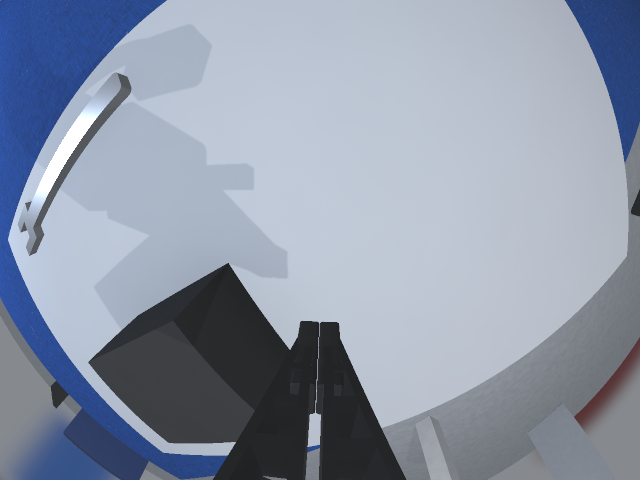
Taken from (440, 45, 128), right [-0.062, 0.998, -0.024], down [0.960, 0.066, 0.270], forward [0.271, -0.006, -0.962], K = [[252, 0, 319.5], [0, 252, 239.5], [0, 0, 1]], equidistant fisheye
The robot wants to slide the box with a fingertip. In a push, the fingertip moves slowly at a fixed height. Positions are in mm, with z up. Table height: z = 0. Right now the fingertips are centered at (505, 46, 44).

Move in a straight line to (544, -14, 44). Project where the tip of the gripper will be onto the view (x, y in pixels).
(202, 377)

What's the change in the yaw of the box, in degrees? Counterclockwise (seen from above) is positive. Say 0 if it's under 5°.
0

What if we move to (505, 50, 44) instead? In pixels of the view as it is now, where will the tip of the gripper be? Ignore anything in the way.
(327, 336)
